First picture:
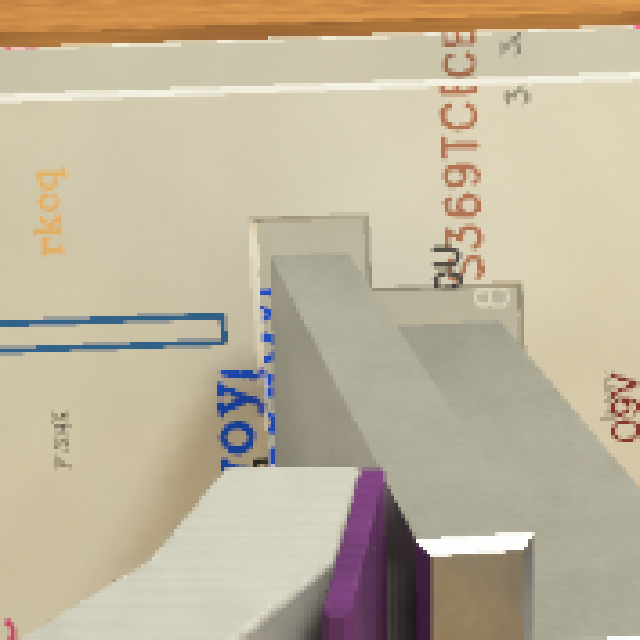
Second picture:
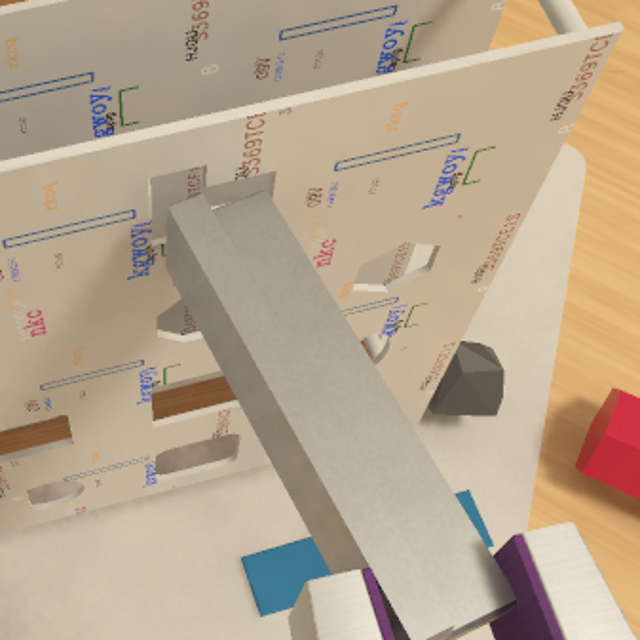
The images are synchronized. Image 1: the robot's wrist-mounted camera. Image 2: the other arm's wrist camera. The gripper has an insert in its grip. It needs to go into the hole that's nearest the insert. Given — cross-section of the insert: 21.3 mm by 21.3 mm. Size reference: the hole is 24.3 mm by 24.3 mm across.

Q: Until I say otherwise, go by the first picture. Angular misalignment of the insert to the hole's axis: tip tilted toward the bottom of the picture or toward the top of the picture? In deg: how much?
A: 0°
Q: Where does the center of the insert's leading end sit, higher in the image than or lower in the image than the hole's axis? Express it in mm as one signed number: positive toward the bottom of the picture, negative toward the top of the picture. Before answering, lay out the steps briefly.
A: Tip at (386, 360), hole at (390, 344)
Gap along the axis ≈ 2.8 mm
Pushed straight in, it lands at (387, 353)
Its miss has a component of 9.1 px toward the bottom of the picture
Scale that way ≈ 10.2 px/mm
Offset = 9.1 / 10.2 = 0.9 mm
So: 0.9
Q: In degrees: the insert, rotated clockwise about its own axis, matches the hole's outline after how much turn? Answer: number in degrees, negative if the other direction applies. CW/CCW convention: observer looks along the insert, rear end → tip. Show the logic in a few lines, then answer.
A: Across its tip, its midline runs from (280, 365) to (490, 355)
Matched to the hole, that would run from (280, 369) to (489, 352)
So it's rolled about 2° clockwise
So: -2
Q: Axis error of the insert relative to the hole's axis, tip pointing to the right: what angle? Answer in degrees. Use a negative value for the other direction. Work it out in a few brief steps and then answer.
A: Tip at (386, 360)
50 mm back along its center line: (481, 516)
If it were straight, that would be at (366, 525)
The difference has a component of 114.1 px to the right
At about 13.32 px/mm, that's 114.1 / 13.32 = 8.6 mm
Its rear end leans asin(8.6 / 50) = 10° that way, so its tip points to the left
So: -10
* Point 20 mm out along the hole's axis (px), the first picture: (384, 399)
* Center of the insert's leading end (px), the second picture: (214, 216)
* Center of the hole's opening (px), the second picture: (212, 201)
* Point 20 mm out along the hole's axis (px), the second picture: (242, 287)
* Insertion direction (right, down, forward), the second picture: [-0.25, -0.85, 0.45]
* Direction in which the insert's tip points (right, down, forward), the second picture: [-0.42, -0.80, 0.43]
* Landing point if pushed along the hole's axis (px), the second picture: (210, 204)
